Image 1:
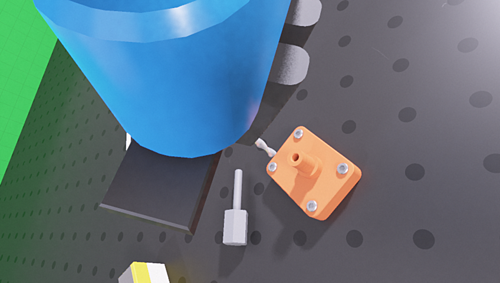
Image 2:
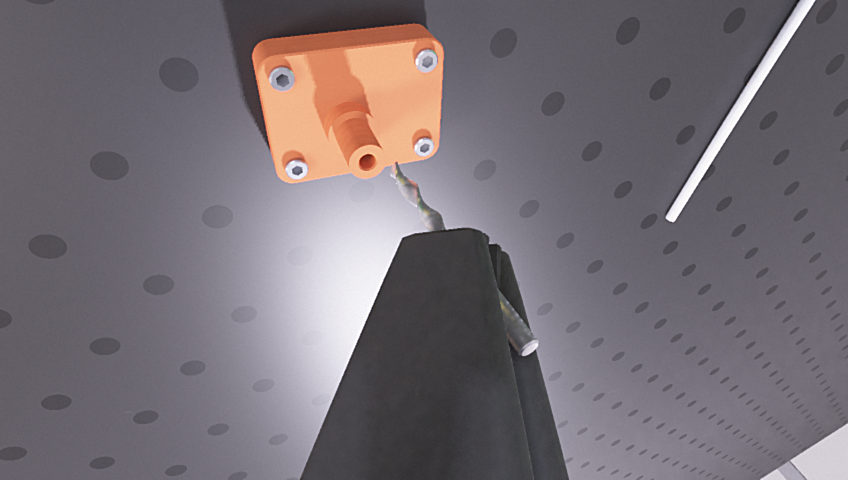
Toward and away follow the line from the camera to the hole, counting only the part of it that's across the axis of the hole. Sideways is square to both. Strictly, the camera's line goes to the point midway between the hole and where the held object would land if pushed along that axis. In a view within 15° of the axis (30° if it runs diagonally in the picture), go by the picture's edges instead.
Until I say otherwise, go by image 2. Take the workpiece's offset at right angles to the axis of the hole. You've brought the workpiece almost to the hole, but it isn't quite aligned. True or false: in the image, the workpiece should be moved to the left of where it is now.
True
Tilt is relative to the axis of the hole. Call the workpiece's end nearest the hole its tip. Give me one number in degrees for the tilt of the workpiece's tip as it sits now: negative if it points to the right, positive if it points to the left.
+5°
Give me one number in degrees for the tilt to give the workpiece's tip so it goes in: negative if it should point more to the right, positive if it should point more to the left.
-5°
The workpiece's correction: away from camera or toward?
Away from the camera.
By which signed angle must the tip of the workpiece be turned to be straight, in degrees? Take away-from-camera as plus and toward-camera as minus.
+9°
